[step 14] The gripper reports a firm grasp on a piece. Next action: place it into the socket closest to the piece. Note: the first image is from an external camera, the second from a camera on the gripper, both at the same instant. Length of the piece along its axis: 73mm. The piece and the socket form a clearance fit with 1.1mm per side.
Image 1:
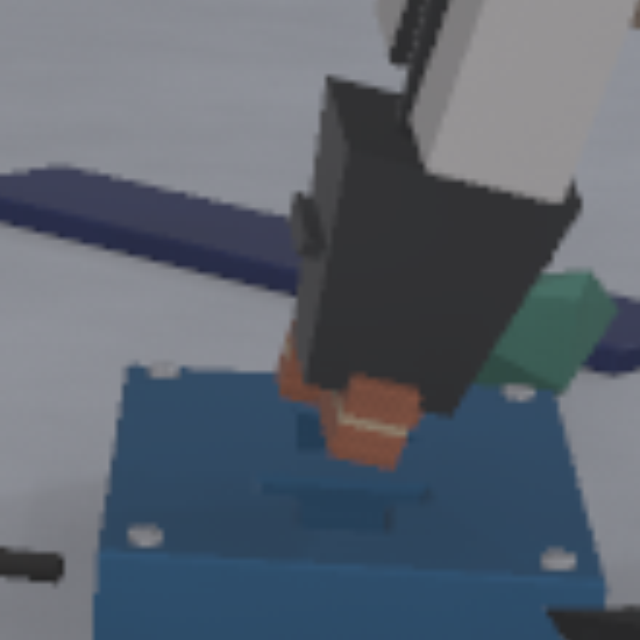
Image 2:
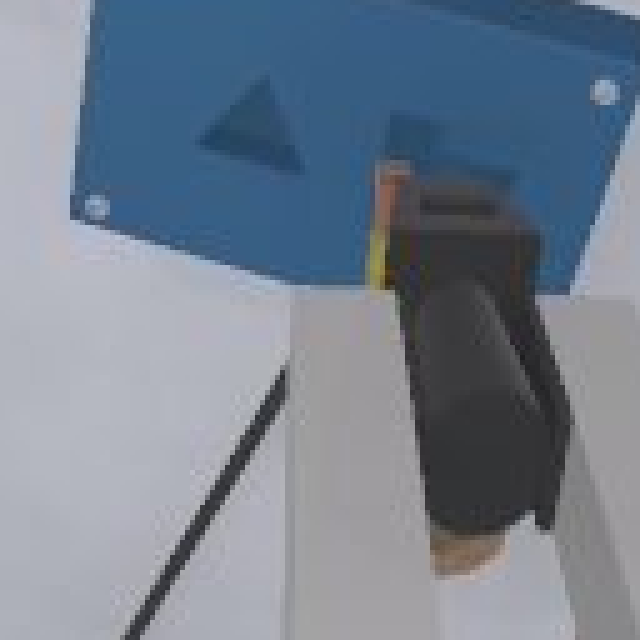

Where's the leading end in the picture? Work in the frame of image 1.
(351, 428)
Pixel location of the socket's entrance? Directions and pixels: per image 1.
(343, 503)
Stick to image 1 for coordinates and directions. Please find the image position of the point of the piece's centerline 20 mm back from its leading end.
(402, 284)
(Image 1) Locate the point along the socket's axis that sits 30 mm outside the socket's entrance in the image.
(361, 263)
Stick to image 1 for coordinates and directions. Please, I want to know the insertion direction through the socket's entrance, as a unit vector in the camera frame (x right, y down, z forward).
[-0.05, 0.90, 0.42]
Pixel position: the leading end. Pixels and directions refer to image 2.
(429, 214)
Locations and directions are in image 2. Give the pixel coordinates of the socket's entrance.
(443, 185)
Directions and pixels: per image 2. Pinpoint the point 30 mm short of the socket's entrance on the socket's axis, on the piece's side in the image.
(413, 295)
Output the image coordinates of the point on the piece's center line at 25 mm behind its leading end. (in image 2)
(445, 283)
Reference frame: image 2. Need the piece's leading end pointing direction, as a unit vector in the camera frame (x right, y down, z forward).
[0.13, -0.33, 0.94]
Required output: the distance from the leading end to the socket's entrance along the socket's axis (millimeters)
9.4
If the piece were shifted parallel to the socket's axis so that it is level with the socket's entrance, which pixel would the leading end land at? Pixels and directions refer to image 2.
(438, 182)
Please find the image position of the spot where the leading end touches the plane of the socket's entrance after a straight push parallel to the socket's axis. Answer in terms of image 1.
(346, 501)
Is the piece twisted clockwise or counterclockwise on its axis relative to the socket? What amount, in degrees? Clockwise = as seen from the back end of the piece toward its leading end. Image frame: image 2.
9° counterclockwise
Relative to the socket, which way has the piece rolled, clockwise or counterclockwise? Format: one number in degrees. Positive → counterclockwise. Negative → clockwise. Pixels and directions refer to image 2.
9
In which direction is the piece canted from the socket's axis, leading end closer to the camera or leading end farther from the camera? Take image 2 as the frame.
Farther
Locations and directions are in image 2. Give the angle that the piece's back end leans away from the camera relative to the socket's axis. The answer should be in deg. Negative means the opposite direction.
-14
